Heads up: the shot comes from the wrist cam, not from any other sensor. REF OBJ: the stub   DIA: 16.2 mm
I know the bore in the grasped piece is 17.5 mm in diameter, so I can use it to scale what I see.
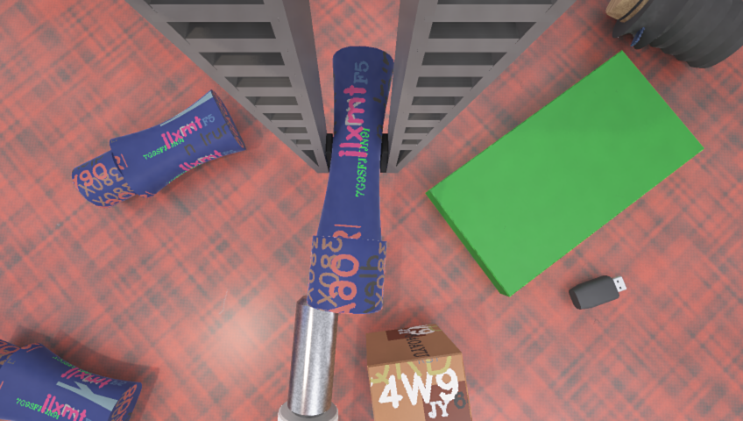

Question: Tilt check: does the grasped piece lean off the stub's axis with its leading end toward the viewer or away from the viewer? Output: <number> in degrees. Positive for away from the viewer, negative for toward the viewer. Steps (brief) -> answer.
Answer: If it were straight, the grasped piece would be seen about 79° from end-on
It's seen about 79° from end-on
Its tail end leans 79 - 79 = 0°
Final answer: 0

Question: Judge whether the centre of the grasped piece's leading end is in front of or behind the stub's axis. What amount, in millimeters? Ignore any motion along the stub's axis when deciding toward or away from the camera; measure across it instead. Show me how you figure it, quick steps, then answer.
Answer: Leading end at (344, 305), stub at (318, 297)
Gap along the axis ≈ 0.2 mm
Pushed straight on, it lands at (344, 305)
Its miss has a component of 6.8 px toward the viewer
Scale that way ≈ 0.53 px/mm
Offset = 6.8 / 0.53 = 12.8 mm
Final answer: In front, 12.8 mm

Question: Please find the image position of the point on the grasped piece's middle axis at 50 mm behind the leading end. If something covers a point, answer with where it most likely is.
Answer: (356, 162)

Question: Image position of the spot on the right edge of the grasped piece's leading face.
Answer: (381, 307)

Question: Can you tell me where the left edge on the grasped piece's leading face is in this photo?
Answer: (306, 302)

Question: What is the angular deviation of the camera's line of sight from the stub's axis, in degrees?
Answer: 80°

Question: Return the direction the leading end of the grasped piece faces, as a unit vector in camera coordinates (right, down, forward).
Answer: [-0.08, 0.99, -0.09]

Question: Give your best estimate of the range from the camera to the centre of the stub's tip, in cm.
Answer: 12.8 cm
